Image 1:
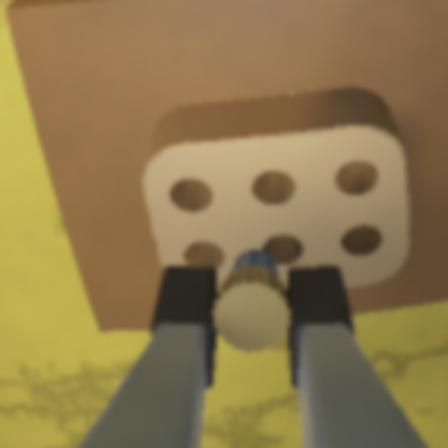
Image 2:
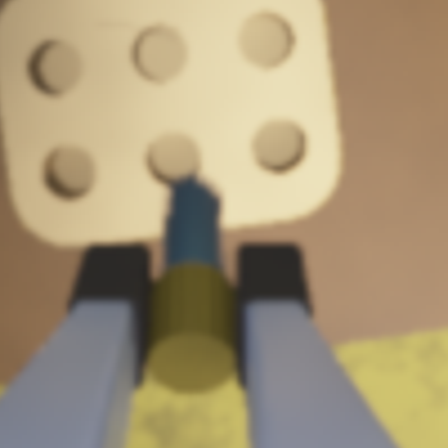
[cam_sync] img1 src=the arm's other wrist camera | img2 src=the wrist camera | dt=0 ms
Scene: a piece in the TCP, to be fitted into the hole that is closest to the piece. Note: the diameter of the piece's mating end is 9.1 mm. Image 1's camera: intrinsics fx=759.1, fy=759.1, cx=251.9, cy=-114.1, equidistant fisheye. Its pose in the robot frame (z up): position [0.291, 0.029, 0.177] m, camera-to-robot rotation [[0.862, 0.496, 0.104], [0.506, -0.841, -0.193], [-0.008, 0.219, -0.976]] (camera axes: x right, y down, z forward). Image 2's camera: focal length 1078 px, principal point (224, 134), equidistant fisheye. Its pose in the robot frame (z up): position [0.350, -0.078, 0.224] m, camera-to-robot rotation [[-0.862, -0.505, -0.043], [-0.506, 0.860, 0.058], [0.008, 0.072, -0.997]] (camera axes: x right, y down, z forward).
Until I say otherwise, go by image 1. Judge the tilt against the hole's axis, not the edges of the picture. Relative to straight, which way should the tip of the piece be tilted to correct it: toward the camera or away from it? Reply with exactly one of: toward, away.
toward

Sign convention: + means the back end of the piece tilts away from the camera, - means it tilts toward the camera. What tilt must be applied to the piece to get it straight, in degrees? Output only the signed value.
+30

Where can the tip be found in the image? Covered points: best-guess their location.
(255, 270)

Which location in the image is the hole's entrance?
(273, 188)

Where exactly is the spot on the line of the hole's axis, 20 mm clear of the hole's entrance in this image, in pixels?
(275, 242)

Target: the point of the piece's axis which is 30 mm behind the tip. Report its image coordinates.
(252, 309)

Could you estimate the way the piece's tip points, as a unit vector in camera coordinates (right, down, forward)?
[0.02, 0.29, 0.96]

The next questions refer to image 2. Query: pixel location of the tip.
(193, 195)

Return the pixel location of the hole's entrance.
(173, 159)

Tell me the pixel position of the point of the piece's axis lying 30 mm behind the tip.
(192, 334)

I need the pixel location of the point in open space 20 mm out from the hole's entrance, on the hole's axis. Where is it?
(169, 171)

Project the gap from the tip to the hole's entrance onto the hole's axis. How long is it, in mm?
31.8 mm

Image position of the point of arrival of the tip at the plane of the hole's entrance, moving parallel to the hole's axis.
(196, 172)

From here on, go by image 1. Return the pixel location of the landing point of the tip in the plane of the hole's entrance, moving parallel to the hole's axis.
(255, 180)
